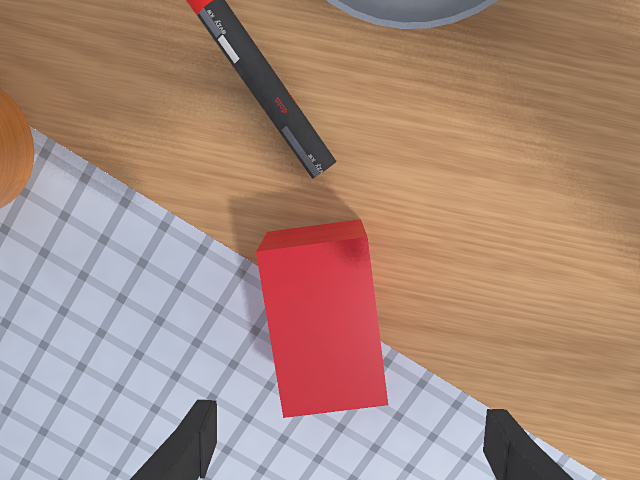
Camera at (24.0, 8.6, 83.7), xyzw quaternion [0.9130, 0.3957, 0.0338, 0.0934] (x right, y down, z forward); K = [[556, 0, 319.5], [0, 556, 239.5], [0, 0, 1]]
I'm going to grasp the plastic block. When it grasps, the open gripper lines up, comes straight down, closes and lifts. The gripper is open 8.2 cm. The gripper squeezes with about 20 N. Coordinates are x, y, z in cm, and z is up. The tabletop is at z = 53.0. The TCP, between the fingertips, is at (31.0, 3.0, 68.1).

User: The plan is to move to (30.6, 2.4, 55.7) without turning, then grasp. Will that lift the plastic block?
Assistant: Yes

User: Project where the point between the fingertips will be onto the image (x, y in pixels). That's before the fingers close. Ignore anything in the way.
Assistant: (326, 305)

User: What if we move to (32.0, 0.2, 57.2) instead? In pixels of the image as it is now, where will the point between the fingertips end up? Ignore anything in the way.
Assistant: (313, 361)
